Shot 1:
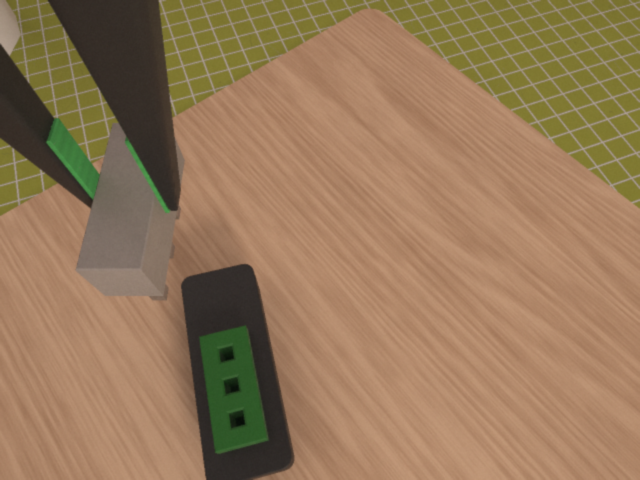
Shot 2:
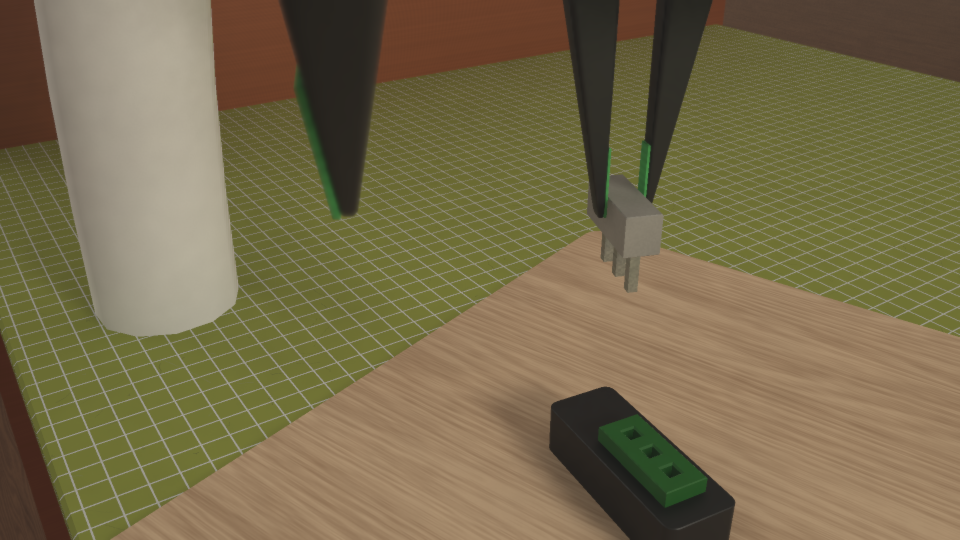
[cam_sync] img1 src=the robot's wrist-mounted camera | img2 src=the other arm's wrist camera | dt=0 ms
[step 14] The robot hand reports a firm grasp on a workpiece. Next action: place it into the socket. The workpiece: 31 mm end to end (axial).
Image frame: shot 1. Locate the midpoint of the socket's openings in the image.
(231, 385)

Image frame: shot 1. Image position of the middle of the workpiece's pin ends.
(167, 252)

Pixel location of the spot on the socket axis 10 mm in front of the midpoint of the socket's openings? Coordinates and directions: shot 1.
(226, 380)

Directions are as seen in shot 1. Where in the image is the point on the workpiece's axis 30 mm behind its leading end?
(127, 192)

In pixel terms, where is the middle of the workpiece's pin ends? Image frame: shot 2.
(618, 274)

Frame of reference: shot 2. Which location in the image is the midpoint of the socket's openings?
(651, 450)

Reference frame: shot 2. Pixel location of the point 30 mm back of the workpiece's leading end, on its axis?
(624, 197)

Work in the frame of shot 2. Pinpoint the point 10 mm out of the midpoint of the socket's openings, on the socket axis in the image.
(653, 429)

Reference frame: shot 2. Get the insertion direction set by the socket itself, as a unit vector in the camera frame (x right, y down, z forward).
[0.00, 0.88, 0.47]

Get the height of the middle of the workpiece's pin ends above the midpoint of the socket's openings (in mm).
63.3 mm

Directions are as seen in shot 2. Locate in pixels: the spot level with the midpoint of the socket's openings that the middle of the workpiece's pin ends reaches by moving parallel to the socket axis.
(606, 415)

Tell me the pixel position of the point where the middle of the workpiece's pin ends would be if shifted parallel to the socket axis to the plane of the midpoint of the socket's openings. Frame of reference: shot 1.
(214, 321)

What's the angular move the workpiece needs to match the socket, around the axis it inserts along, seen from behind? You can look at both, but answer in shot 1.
14 degrees counterclockwise

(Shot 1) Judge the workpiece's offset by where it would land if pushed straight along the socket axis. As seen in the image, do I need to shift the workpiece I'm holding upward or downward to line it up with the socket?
downward

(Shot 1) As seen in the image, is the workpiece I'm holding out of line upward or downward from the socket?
upward
